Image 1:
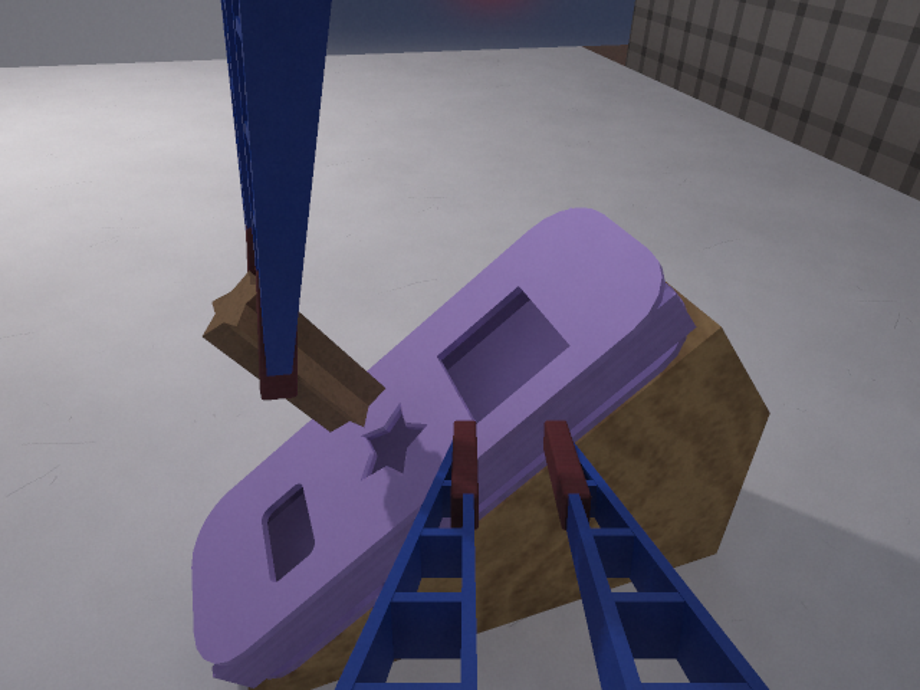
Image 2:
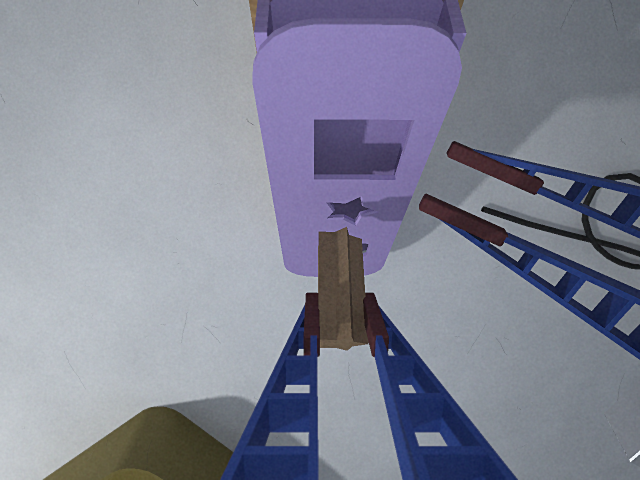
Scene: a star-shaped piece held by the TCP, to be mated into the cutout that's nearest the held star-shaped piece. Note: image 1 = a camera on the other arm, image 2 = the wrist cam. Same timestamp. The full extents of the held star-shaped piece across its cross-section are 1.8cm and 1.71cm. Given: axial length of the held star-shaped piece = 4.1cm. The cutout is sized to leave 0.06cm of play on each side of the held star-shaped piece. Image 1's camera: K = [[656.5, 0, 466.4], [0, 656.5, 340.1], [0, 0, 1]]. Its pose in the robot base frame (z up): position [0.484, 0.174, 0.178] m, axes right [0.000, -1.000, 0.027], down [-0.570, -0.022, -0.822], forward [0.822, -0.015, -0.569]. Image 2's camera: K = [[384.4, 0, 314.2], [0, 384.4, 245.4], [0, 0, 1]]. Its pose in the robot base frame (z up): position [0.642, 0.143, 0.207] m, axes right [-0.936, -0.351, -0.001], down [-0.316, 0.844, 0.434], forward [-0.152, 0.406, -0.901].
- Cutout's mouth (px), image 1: (389, 443)
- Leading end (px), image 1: (355, 403)
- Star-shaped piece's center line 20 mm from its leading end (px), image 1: (301, 359)
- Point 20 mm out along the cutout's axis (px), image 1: (337, 406)
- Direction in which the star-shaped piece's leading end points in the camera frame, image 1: [0.52, 0.57, 0.64]
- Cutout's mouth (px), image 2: (349, 211)
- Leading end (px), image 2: (337, 238)
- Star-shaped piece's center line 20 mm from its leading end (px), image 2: (339, 285)
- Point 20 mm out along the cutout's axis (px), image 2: (351, 256)
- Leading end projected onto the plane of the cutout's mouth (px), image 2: (336, 210)
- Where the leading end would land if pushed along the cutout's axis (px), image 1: (388, 427)
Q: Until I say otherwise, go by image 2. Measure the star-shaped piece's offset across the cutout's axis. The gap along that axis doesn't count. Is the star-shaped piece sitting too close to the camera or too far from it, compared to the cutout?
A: Too close
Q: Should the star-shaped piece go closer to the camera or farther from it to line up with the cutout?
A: Farther
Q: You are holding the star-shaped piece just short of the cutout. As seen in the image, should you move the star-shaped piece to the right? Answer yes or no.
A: Yes
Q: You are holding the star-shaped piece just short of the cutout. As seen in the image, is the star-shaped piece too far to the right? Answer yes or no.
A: No
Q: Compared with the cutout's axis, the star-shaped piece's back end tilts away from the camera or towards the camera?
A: Towards
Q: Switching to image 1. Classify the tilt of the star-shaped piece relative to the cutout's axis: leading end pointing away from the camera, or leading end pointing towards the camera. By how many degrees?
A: 1 degree away
